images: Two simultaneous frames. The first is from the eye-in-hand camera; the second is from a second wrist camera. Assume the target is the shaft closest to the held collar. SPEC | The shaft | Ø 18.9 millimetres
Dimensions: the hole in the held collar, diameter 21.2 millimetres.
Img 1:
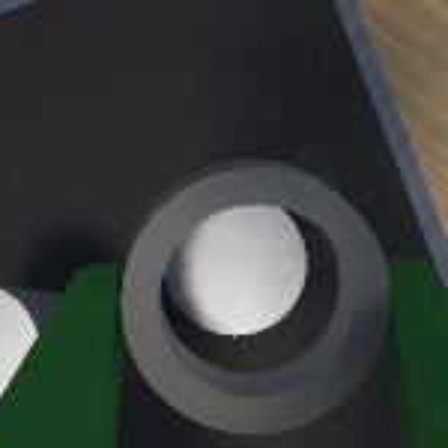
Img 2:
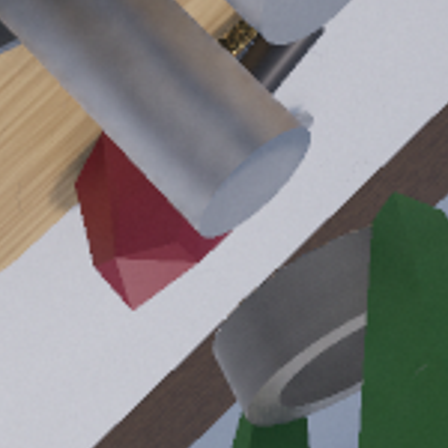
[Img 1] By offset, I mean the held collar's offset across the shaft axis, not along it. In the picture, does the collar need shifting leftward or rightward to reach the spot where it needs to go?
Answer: It needs shifting leftward.
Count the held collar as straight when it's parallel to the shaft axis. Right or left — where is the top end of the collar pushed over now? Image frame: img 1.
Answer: It is pushed over to the right.
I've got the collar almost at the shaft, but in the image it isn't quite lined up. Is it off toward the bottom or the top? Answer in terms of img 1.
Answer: bottom
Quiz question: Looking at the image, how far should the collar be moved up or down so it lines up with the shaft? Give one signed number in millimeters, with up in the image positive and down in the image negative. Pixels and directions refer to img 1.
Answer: +3 mm
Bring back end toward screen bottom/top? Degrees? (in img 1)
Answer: Toward screen top, 14°
